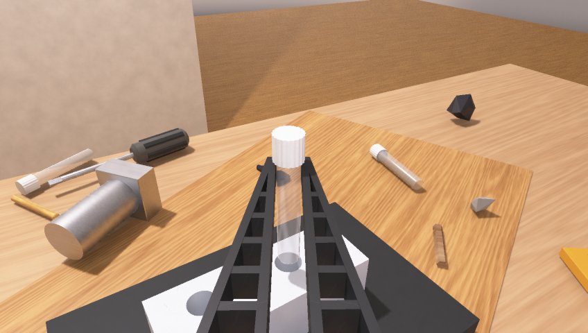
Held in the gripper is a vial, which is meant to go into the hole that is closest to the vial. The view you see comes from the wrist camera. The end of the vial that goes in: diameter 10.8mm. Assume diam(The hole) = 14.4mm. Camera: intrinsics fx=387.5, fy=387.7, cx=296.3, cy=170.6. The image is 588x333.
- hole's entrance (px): x=288, y=261
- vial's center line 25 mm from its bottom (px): x=288, y=216
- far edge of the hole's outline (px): x=288, y=252
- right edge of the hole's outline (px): x=302, y=261
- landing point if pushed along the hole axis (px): x=288, y=272
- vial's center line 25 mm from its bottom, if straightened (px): x=288, y=216
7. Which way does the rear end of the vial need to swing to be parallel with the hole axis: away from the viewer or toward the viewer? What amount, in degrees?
0.0°
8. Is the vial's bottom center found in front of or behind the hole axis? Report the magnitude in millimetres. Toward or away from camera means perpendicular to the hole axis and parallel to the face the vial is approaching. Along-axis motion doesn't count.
in front, 7 mm
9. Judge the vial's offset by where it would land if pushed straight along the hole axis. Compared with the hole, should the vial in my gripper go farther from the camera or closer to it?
It should go farther from the camera.
